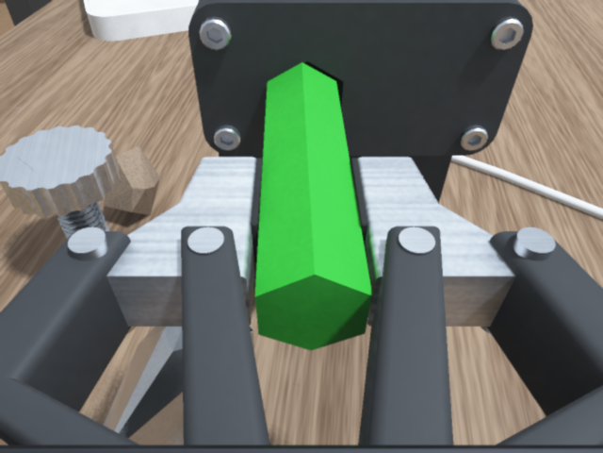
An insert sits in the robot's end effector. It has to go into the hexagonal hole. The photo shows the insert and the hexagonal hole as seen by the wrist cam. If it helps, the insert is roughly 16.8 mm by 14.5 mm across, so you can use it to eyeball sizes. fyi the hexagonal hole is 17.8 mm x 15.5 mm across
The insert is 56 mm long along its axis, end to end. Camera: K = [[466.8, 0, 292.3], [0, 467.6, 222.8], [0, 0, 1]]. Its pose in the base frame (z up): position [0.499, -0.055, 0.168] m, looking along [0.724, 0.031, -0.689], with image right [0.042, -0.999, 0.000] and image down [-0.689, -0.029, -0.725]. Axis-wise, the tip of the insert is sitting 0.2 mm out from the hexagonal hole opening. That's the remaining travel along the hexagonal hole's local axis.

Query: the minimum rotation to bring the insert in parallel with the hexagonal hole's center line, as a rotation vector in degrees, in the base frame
[0, 0, -1]

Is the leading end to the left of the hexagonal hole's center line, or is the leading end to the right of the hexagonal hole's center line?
left

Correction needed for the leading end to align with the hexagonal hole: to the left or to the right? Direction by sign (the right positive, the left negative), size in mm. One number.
1.1

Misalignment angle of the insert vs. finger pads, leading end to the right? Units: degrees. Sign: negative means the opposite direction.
-1

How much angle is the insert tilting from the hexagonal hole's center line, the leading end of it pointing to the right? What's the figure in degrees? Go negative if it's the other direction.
-1

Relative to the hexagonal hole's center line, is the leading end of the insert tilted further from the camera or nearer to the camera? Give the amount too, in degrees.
0°

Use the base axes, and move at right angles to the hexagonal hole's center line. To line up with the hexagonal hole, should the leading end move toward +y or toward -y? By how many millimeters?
-y, 1.1 mm

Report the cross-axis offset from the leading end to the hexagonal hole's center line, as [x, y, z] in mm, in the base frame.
[0.0, -1.1, -0.4]

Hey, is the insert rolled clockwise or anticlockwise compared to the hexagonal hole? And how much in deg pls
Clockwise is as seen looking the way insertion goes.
0°
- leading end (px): (301, 99)
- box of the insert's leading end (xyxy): [267, 65, 335, 130]
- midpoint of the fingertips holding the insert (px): (306, 183)
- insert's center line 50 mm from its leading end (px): (310, 277)
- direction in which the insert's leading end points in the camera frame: [-0.01, -0.69, 0.72]
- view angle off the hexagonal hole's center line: 29°
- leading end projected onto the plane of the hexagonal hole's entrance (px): (301, 99)
